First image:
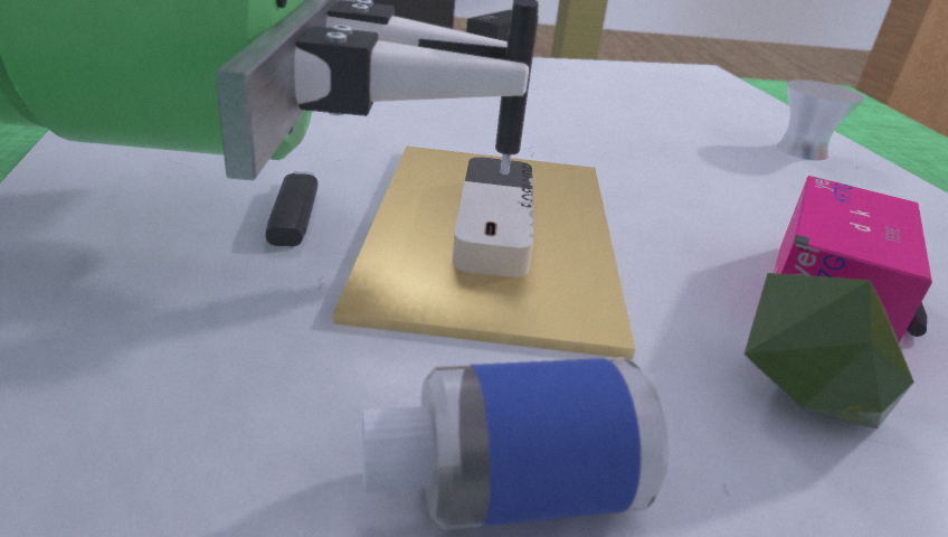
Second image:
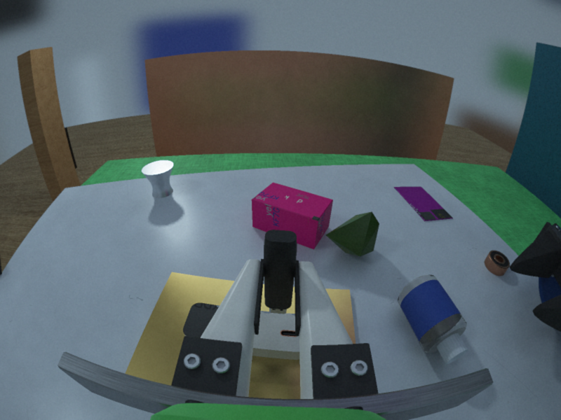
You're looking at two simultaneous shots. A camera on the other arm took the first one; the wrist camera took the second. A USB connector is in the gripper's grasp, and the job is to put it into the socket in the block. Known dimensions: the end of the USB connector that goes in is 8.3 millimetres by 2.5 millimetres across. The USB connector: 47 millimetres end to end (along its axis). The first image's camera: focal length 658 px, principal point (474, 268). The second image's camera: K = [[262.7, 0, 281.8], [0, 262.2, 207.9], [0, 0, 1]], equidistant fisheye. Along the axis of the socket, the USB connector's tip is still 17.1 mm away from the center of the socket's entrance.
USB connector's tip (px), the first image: (504, 169)
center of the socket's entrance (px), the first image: (490, 228)
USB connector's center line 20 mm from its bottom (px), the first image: (513, 104)
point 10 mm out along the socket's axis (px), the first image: (494, 199)
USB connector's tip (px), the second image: (277, 311)
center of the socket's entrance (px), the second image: (289, 333)
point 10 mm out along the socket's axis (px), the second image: (290, 323)
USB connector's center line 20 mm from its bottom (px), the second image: (278, 285)
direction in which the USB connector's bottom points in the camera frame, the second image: [-0.03, 0.83, 0.55]
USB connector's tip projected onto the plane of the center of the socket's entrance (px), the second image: (277, 329)
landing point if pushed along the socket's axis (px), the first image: (498, 219)
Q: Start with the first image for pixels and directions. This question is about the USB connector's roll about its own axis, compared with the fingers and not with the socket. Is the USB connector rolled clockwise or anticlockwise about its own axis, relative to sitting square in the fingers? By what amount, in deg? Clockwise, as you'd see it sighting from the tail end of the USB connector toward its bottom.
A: clockwise, 3 degrees
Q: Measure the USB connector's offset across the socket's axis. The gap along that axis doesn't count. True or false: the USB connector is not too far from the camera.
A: False
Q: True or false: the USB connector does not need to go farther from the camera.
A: True
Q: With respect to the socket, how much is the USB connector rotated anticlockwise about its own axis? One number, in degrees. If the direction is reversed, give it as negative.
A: 1
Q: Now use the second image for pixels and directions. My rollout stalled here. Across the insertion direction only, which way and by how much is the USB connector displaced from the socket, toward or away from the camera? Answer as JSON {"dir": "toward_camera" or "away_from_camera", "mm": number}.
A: {"dir": "away_from_camera", "mm": 2.2}
